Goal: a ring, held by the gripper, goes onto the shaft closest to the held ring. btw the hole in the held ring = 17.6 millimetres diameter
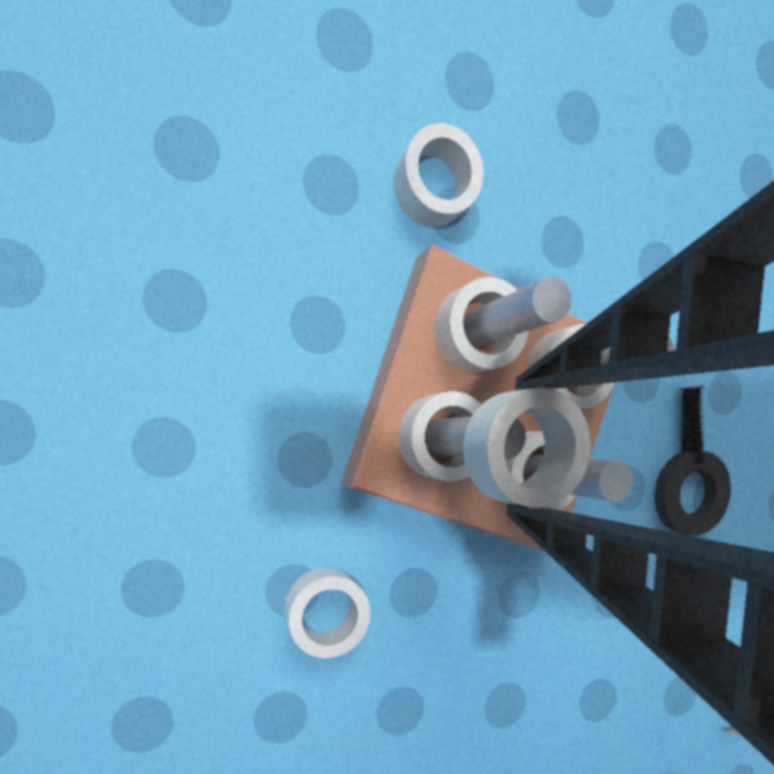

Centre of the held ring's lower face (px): (511, 447)
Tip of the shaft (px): (506, 437)
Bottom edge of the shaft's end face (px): (505, 459)
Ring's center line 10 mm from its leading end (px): (540, 448)
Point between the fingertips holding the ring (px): (521, 447)
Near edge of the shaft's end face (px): (486, 436)
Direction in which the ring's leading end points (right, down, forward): [-0.26, -0.08, 0.96]
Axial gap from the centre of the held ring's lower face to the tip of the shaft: 2 mm
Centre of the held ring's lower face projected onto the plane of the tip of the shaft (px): (507, 447)
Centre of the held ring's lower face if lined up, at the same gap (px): (510, 437)
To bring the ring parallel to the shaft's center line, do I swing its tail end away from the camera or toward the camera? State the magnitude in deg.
0°
